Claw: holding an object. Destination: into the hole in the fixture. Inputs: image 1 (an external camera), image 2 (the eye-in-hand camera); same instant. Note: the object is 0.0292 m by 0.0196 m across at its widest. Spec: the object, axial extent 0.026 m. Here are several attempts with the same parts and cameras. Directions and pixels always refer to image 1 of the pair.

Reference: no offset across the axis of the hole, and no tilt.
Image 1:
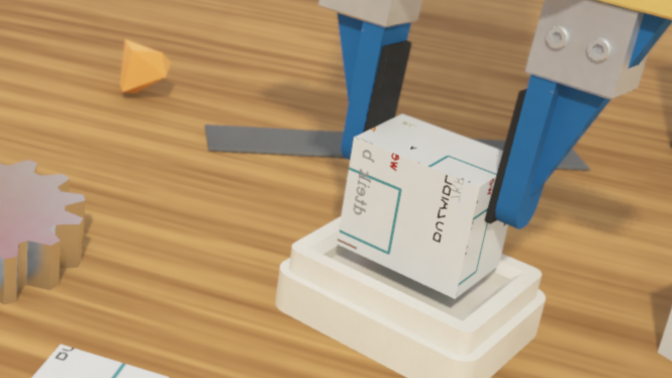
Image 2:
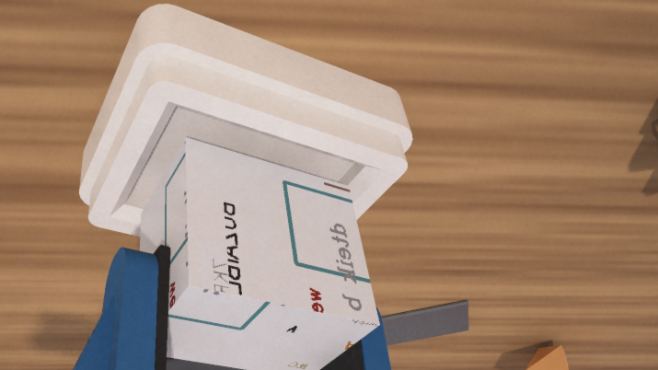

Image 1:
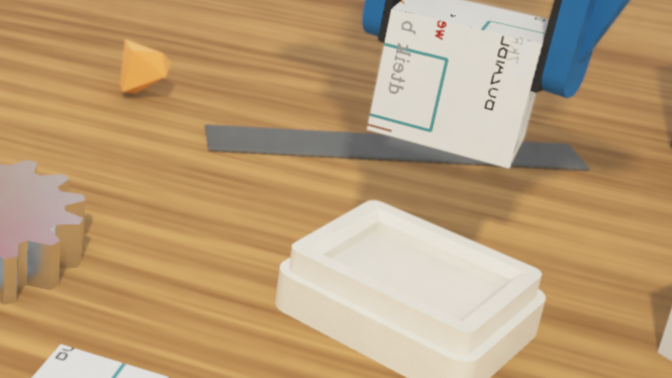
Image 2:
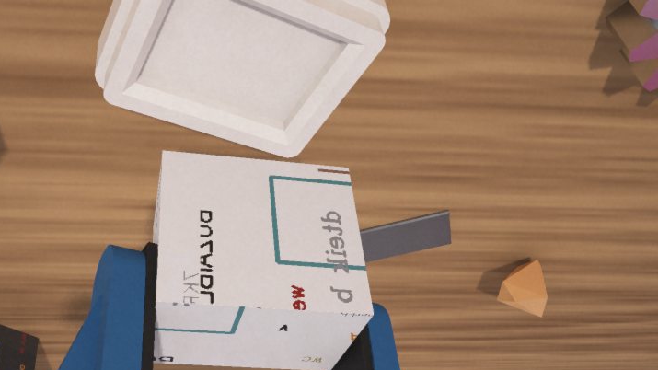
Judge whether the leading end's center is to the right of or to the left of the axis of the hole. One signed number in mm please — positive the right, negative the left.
1
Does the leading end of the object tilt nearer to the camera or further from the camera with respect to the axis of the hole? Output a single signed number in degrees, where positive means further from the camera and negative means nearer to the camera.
-2
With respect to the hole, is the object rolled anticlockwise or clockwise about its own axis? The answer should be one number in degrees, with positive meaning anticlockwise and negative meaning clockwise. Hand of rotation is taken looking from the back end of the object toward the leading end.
16
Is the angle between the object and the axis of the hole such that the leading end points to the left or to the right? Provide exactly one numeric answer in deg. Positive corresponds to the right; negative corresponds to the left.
-2
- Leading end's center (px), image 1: (446, 133)
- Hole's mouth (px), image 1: (416, 259)

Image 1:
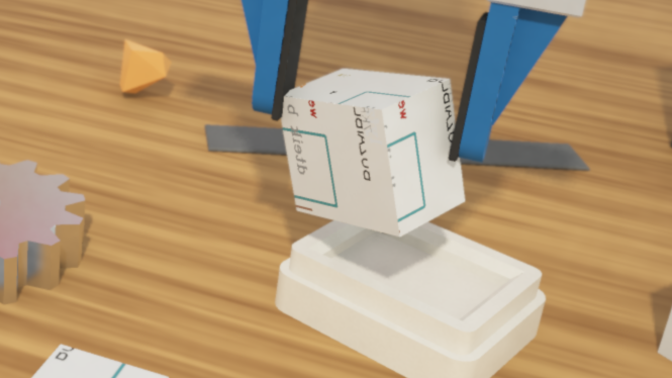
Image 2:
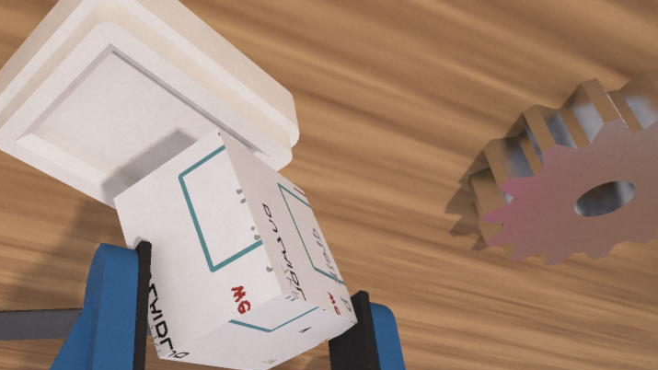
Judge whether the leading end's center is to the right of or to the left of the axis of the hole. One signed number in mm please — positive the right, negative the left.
-10
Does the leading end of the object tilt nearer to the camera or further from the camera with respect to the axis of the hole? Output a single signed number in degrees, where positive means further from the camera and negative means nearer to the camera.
-4
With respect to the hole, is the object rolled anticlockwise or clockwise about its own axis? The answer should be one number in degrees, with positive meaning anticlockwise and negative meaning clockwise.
-11
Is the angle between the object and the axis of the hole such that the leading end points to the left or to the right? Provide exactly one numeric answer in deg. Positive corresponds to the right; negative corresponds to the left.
17
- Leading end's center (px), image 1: (378, 206)
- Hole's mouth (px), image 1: (416, 259)

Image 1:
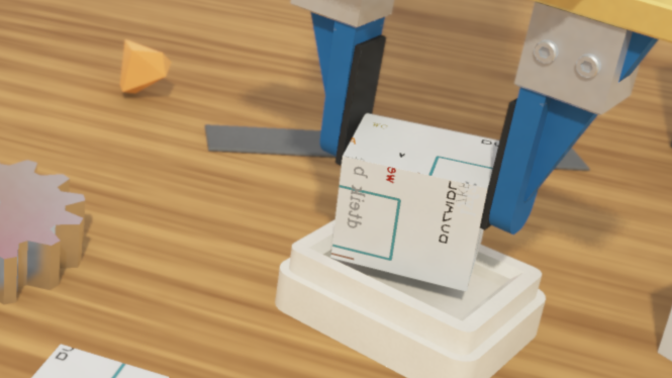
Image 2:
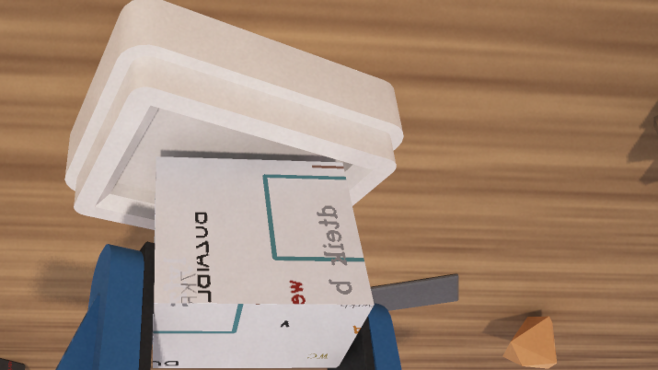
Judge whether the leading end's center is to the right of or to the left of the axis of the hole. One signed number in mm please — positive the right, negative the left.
-2
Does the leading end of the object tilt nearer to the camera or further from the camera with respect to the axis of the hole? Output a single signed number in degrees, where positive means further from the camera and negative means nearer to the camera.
7
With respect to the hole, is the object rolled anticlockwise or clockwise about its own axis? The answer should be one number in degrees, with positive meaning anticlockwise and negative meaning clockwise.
20
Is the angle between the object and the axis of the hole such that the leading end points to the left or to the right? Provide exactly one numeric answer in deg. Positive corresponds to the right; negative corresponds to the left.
1
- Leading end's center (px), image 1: (407, 249)
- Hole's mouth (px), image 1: (416, 259)

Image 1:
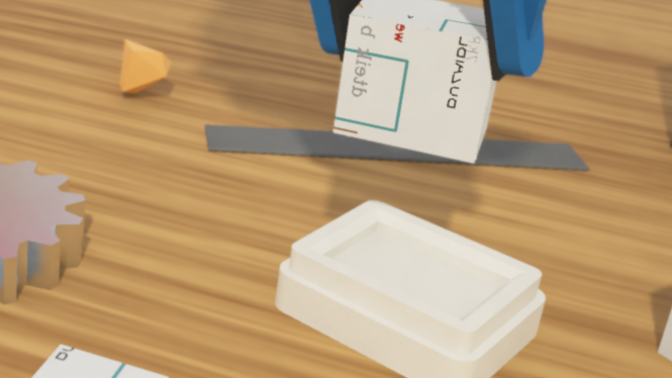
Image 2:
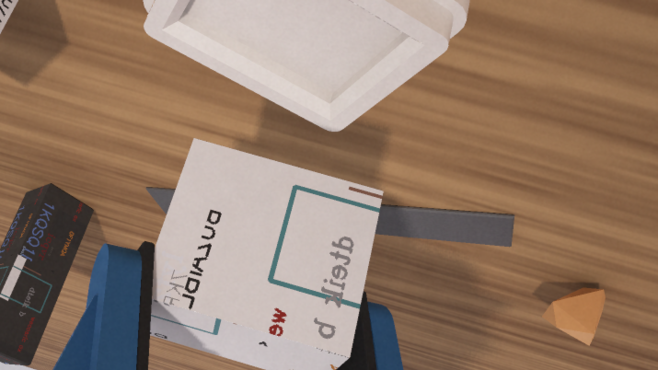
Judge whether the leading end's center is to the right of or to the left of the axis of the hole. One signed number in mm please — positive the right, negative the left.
-6
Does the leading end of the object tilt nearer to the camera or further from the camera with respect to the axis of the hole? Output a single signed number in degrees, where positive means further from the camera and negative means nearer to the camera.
1
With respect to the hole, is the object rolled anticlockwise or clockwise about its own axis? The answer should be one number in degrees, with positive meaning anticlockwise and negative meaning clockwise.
20
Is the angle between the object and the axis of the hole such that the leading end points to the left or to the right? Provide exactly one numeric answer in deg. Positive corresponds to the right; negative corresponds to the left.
0
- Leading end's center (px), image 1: (411, 129)
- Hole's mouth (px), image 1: (416, 259)
